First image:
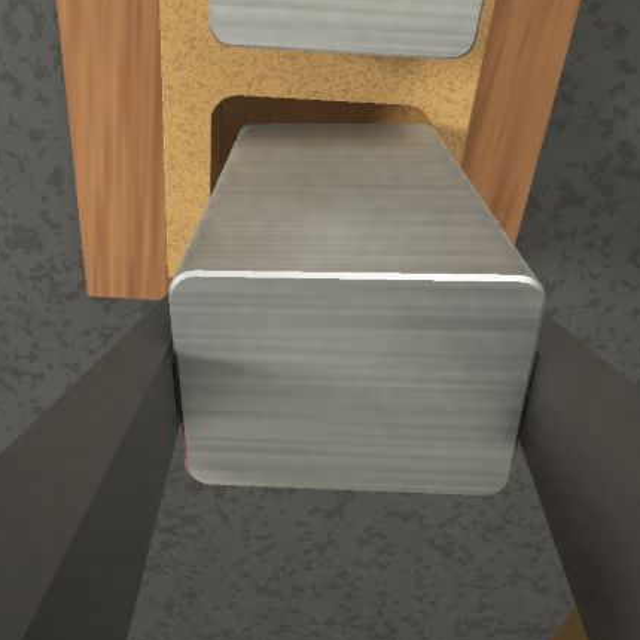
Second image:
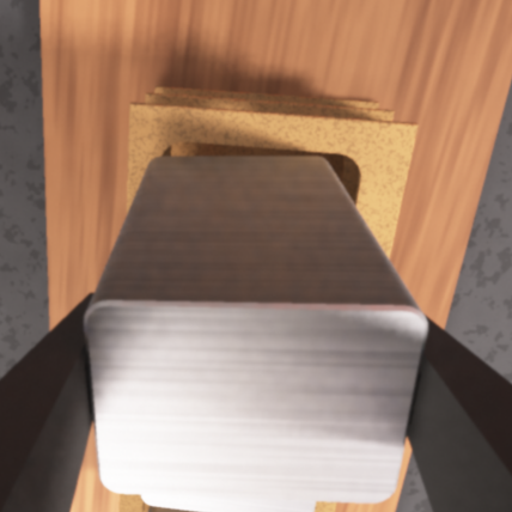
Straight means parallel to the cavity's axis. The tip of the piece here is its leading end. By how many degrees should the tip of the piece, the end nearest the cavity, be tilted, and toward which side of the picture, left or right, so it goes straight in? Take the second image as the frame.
2° to the right
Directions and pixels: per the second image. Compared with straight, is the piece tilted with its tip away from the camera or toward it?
It's tilted with its tip toward the camera.
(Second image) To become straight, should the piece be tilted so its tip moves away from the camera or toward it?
It should be tilted so its tip moves away from the camera.
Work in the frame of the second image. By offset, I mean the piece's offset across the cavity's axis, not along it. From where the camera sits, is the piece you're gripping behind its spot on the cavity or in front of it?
In front
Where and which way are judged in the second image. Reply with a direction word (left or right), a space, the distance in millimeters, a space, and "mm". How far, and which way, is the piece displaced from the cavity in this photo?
left 5 mm
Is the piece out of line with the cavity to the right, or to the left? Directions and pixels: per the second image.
left
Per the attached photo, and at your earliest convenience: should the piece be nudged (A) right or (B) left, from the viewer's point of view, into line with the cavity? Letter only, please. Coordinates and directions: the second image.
A
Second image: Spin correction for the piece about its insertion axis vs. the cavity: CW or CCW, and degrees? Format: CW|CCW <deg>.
CW 4
